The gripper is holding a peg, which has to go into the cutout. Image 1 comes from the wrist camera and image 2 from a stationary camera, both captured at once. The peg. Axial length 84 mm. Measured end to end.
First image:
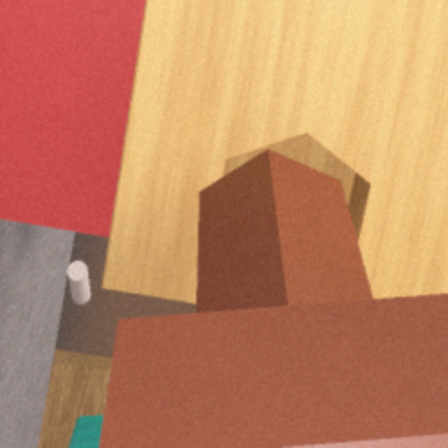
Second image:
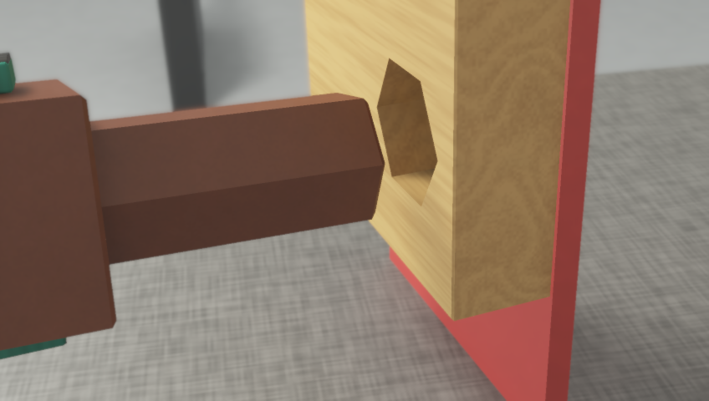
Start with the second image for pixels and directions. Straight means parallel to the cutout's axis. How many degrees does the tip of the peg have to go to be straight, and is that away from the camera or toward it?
4°, toward the camera

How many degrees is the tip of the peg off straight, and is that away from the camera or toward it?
4°, away from the camera

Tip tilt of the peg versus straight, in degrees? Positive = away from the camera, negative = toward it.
+4°

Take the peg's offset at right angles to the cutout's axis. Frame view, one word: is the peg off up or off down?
down

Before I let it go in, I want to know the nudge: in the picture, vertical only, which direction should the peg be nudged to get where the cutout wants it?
Up

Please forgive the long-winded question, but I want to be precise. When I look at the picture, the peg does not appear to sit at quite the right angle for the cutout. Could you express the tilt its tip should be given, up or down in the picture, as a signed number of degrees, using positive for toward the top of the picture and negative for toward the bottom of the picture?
+2°

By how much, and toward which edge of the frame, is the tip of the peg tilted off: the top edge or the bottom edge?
2° toward the bottom edge

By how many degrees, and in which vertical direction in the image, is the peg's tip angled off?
2° down

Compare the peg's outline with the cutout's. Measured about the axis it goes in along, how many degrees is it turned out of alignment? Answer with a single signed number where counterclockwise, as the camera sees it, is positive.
+14 degrees

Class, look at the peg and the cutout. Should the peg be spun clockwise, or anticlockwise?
clockwise

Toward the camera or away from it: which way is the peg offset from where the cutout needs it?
Away
